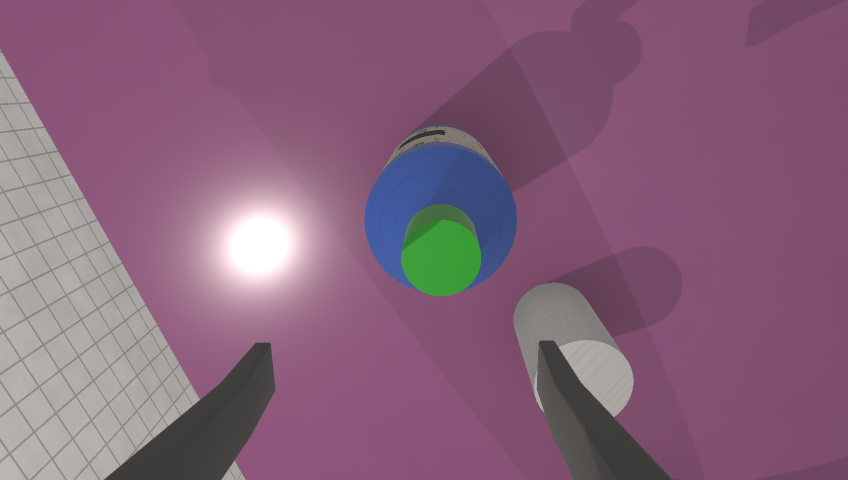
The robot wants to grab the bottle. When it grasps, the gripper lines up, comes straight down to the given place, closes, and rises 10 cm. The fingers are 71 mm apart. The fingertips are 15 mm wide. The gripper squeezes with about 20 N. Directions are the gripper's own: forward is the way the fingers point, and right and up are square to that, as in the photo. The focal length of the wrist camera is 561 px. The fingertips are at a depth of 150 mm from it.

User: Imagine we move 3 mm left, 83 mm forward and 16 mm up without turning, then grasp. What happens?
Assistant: It's held firmly, and lifts cleanly.

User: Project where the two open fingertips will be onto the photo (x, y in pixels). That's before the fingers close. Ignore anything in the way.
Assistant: [321, 231] and [497, 229]

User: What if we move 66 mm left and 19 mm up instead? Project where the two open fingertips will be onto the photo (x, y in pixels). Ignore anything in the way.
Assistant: [18, 304] and [285, 302]

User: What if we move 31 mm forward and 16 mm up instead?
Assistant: [296, 273] and [522, 270]

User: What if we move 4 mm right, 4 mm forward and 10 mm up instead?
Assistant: [288, 325] and [550, 323]

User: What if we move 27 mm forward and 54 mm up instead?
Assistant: [282, 153] and [528, 149]

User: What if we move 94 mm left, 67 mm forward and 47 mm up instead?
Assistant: [58, 162] and [250, 159]

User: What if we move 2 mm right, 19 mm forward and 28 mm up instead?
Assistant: [288, 248] and [535, 245]

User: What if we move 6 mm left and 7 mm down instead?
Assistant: [255, 391] and [516, 390]
